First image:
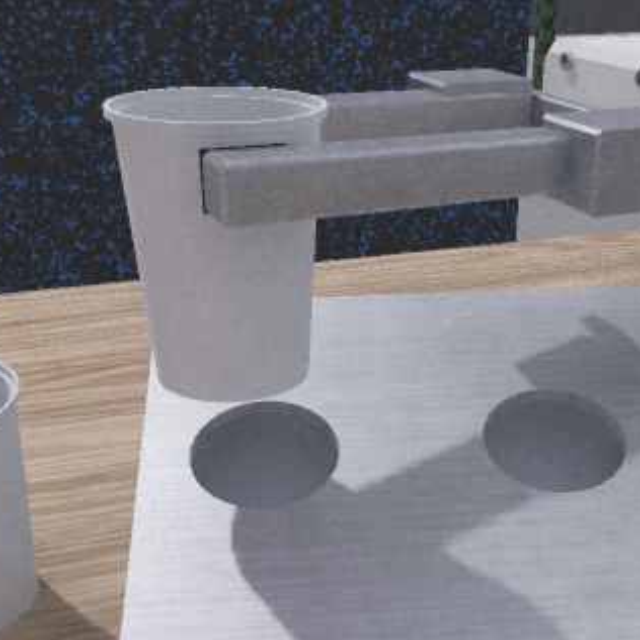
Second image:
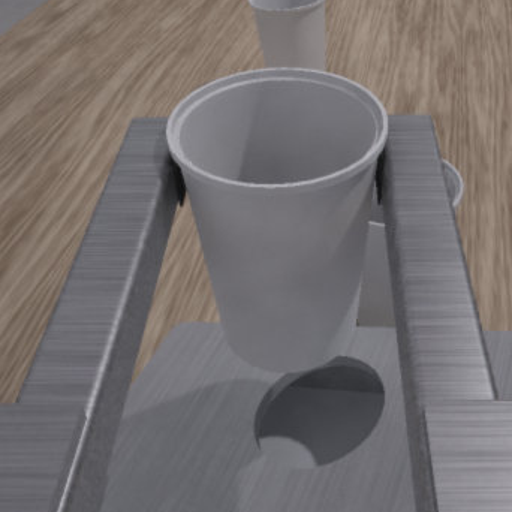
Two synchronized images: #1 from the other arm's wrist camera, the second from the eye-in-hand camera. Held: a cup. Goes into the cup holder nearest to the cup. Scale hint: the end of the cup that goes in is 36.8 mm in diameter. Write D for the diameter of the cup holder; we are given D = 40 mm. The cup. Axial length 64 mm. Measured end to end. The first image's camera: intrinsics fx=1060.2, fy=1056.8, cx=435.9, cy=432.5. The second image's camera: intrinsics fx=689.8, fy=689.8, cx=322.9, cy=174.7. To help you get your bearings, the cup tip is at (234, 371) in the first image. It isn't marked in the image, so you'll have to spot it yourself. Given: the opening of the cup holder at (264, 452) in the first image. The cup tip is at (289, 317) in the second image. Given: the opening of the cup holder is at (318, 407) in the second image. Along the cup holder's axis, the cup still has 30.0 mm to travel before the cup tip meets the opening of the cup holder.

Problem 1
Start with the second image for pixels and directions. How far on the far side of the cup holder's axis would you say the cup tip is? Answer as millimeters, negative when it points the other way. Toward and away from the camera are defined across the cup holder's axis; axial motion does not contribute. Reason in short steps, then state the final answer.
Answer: The second image: tip at (289, 317), cup holder at (318, 407)
The first image: tip at (234, 371), cup holder at (264, 452)
Let g be the gap along the axis, d the offset away from the second image's camera, and s the offset to the right in the second image
s ≈ 3.2 mm
In the second image it looks 24.6 mm out along the axis: 0.71 g + 0.7 d - 0.01 s = 24.6
In the first image it looks 20.6 mm out along the axis: 0.69 g - 0.43 d + 0.58 s = 20.6
Solving: g = 30.1 mm, d = 4.7 mm
Answer: 4.7
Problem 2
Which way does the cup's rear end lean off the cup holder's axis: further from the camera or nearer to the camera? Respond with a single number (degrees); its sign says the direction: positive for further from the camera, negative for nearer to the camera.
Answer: -13
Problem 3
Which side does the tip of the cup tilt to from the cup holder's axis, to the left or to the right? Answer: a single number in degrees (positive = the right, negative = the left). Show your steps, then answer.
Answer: Tip at (289, 317)
50 mm back along its center line: (280, 172)
If it were straight, that would be at (220, 166)
The difference has a component of 50.5 px to the right
At about 4.22 px/mm, that's 50.5 / 4.22 = 12.0 mm
Its rear end leans asin(12.0 / 50) = 14° that way, so its tip points to the left
Answer: -14
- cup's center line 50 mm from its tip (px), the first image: (221, 168)
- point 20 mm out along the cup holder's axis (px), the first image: (260, 398)
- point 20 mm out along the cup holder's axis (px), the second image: (295, 359)
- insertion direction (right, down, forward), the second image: [0.31, 0.83, 0.46]
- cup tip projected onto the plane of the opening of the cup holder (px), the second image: (323, 392)
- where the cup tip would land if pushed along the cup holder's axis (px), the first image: (243, 454)
